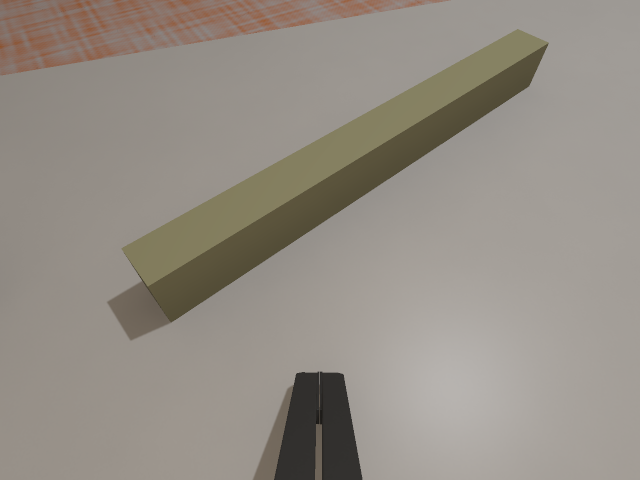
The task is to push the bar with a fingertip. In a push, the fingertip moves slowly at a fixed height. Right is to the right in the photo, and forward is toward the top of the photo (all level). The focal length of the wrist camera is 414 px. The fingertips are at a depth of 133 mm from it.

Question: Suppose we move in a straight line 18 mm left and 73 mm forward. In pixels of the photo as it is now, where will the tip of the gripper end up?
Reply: (277, 206)

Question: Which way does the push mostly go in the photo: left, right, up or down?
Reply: up

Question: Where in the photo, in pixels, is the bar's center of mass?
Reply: (380, 145)

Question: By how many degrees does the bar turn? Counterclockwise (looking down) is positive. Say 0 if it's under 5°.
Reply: -10
